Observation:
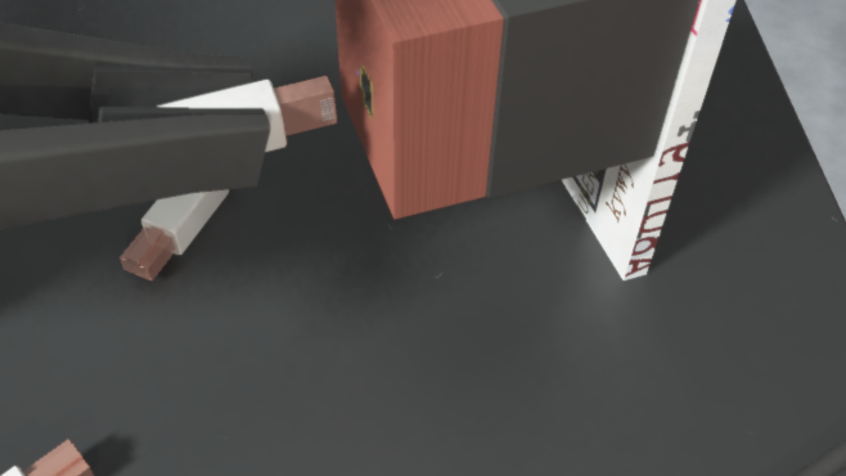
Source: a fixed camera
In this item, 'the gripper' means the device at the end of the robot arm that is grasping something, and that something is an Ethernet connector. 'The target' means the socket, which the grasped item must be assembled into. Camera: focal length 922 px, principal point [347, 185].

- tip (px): [332, 99]
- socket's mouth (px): [367, 92]
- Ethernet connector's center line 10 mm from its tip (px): [296, 108]
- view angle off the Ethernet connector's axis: 82°
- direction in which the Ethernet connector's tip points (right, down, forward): [0.96, -0.25, 0.14]
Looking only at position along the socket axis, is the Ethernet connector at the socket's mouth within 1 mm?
no
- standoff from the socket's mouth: 9 mm
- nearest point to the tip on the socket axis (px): [334, 100]
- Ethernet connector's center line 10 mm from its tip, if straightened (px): [296, 107]
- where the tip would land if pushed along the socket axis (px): [365, 91]
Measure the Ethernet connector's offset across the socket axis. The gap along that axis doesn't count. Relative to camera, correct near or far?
Near
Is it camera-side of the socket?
No.
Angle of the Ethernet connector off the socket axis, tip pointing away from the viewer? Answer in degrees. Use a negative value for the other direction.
-1
